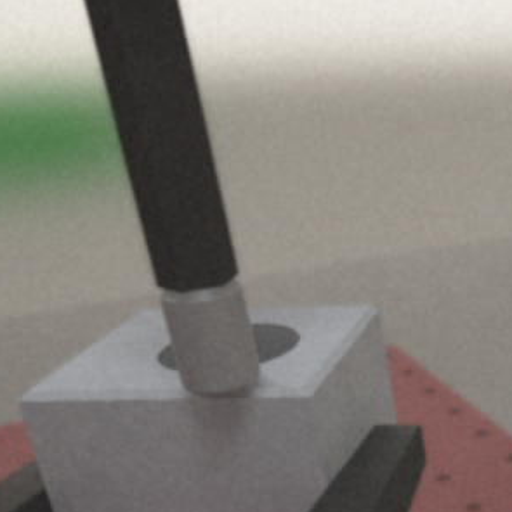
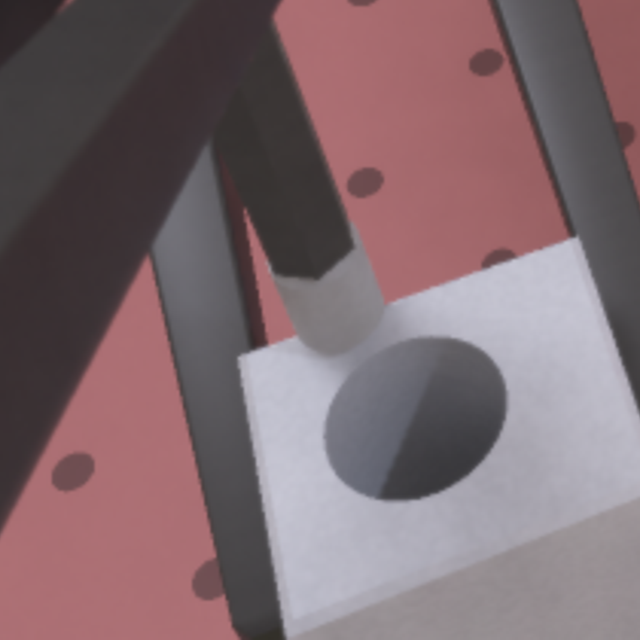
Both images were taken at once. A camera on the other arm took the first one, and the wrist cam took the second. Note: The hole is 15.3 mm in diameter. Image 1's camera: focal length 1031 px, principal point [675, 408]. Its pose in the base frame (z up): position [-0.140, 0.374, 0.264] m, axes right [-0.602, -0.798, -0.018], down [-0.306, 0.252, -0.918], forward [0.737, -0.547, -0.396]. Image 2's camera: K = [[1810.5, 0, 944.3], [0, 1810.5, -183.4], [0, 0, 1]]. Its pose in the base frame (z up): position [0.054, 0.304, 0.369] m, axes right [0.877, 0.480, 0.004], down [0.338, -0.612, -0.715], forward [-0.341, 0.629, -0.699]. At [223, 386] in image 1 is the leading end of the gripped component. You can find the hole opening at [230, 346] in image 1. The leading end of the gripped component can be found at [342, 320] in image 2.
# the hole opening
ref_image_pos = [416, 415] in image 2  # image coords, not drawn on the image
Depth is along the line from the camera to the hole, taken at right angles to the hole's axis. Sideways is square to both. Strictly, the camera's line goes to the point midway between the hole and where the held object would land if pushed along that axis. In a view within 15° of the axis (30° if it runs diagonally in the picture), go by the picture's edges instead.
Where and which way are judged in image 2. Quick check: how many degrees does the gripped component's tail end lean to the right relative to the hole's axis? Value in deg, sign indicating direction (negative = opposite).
0

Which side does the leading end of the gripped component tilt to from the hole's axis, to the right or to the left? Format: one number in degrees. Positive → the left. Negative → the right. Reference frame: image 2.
0

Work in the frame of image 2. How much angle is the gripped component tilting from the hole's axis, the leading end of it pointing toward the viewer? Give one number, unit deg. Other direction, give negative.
0

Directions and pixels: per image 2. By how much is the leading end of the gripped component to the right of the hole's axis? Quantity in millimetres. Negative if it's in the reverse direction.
-2.6

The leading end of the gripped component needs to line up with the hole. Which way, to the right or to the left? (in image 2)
Right

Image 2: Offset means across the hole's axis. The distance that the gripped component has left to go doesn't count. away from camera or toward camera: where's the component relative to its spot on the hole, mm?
away from camera, 12.2 mm

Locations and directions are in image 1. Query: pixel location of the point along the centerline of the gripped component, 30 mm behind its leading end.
[153, 89]

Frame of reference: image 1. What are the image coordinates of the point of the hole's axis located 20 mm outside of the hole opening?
[191, 172]

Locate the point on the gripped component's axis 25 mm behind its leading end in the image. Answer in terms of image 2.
[271, 145]

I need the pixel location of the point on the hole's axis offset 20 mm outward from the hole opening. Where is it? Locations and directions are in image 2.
[363, 283]

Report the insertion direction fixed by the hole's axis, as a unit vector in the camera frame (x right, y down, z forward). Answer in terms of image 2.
[0.01, 0.74, 0.68]

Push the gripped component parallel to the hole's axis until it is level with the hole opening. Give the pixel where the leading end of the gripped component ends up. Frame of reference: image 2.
[342, 321]

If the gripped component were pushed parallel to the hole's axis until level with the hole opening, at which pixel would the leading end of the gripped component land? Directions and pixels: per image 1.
[224, 387]
